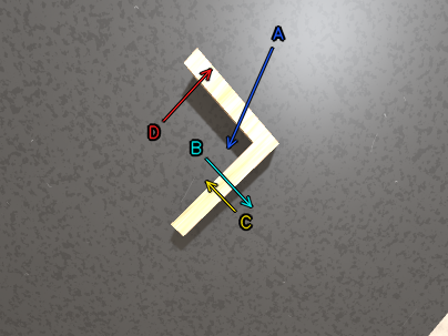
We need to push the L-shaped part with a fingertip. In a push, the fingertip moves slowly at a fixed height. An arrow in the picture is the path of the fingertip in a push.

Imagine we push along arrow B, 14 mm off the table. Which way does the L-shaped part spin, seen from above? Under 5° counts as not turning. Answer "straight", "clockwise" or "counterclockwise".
counterclockwise
